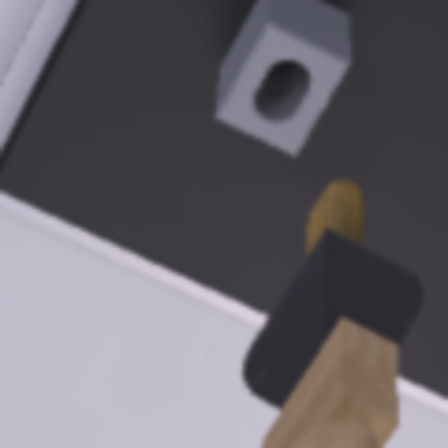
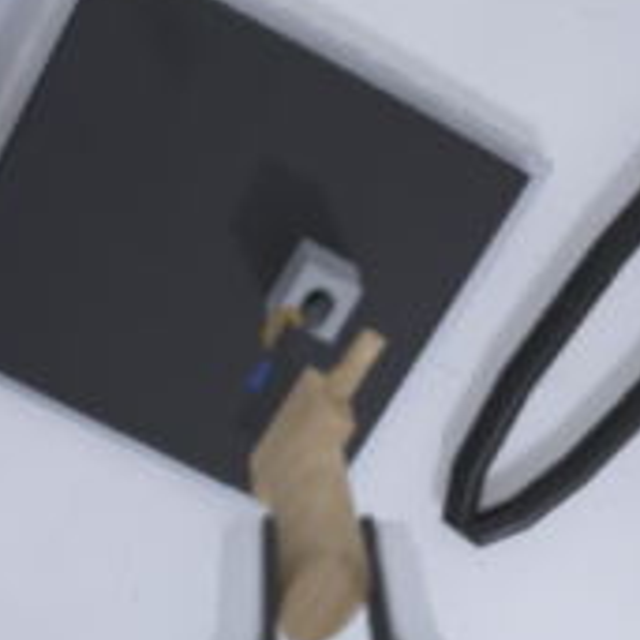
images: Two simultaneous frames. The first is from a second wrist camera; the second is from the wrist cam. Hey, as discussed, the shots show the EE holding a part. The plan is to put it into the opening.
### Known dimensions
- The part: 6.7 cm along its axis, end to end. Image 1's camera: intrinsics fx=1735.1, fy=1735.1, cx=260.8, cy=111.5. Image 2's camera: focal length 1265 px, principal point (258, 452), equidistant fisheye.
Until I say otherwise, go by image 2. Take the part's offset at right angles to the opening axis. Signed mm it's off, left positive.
4.6 mm
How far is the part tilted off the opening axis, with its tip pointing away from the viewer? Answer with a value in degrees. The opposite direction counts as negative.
-1
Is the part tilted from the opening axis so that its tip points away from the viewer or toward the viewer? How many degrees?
1° toward
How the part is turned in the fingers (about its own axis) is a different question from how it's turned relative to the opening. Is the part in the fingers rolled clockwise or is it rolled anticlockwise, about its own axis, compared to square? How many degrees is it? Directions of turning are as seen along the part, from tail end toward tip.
30° clockwise
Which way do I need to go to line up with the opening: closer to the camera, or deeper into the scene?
Deeper into the scene.
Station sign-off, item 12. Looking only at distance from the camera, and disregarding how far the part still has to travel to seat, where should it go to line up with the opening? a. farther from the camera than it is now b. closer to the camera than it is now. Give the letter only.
a
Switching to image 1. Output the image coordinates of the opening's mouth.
(282, 91)
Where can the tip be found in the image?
(336, 208)
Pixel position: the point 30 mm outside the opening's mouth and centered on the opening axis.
(277, 232)
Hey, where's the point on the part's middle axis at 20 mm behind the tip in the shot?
(331, 318)
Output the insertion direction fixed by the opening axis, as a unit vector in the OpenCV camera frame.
[0.03, -0.41, 0.91]
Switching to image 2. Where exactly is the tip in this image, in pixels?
(282, 325)
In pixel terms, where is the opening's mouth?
(314, 311)
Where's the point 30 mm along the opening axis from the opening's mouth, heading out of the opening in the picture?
(325, 386)
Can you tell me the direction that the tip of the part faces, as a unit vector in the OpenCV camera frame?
[-0.03, -0.43, 0.90]
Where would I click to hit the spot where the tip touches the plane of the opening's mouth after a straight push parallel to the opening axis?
(279, 285)
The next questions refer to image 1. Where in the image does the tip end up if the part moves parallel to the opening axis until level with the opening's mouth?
(333, 126)
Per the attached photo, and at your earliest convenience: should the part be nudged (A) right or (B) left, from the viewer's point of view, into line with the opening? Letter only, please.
B
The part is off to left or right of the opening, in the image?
Right
